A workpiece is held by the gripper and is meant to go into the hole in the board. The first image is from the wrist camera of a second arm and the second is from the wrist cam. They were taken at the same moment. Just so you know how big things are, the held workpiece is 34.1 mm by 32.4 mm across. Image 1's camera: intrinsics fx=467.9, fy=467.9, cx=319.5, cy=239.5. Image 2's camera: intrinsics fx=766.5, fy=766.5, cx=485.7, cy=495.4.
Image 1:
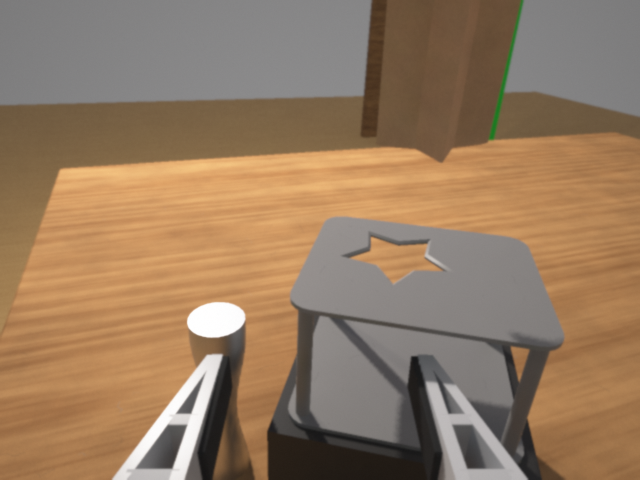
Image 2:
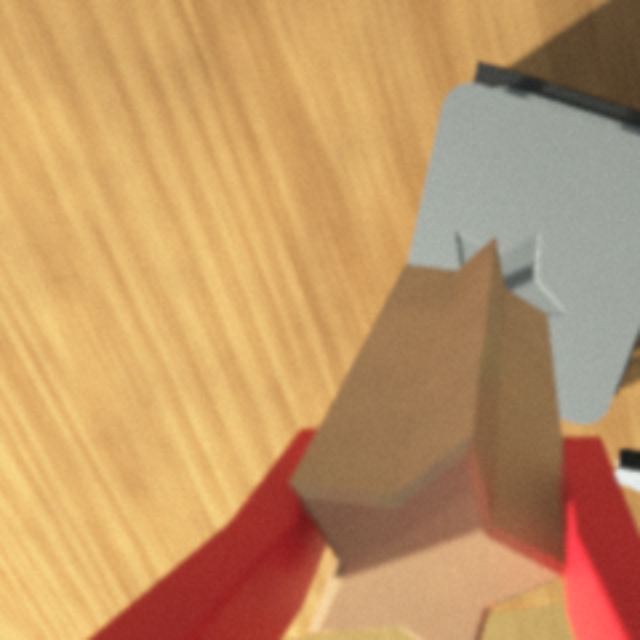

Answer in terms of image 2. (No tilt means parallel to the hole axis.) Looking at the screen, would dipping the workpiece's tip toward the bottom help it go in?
Yes
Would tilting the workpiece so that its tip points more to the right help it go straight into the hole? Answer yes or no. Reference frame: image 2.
yes
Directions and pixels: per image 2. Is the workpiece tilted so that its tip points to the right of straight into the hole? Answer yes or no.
no
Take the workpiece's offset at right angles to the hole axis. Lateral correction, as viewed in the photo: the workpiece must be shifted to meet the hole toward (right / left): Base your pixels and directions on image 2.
Left
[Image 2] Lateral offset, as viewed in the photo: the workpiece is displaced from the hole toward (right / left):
Right
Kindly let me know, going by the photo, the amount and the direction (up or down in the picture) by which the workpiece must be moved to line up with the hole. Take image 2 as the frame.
Down, 4.5 mm
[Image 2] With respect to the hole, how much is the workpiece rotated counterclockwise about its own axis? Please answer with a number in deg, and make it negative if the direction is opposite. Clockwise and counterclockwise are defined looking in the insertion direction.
14
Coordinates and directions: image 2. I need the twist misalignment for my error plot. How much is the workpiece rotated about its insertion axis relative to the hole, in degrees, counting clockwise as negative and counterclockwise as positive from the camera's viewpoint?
14°
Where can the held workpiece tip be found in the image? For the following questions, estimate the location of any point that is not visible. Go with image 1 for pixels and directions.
(427, 138)
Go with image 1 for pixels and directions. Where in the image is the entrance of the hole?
(397, 254)
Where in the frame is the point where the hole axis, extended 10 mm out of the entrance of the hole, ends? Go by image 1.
(400, 229)
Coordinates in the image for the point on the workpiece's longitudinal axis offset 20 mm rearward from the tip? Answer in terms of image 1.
(437, 74)
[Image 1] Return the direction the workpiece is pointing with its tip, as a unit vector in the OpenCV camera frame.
[0.00, 0.80, 0.60]
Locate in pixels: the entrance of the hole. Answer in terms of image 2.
(499, 291)
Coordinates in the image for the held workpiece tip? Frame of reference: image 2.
(470, 310)
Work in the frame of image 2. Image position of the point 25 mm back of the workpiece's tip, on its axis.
(463, 346)
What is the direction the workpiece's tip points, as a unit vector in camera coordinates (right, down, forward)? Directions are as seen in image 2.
[0.04, -0.50, 0.86]
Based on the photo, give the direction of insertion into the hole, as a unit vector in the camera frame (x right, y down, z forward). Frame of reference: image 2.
[0.20, -0.45, 0.87]
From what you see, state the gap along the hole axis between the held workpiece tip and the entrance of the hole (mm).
42.0
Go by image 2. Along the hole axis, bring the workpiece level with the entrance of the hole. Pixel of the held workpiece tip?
(503, 275)
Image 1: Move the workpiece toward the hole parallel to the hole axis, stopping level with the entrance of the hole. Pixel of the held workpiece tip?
(410, 256)
